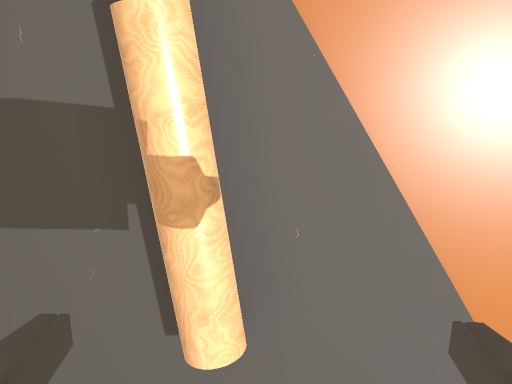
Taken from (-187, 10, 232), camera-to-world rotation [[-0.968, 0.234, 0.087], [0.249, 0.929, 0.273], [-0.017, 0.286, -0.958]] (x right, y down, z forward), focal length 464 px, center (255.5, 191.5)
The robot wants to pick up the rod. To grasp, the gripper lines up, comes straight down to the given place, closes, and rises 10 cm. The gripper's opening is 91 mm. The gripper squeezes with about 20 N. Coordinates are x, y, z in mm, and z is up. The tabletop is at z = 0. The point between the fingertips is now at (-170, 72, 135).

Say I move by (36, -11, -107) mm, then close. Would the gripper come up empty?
Yes.

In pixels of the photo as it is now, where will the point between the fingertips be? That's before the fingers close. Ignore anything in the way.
(180, 195)

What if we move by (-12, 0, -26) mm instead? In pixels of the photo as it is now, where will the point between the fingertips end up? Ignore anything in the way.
(301, 272)

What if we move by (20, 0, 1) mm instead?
(181, 351)

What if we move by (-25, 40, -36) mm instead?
(363, 355)

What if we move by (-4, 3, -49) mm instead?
(273, 255)

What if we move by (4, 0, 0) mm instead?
(242, 336)

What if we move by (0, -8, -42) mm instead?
(255, 237)
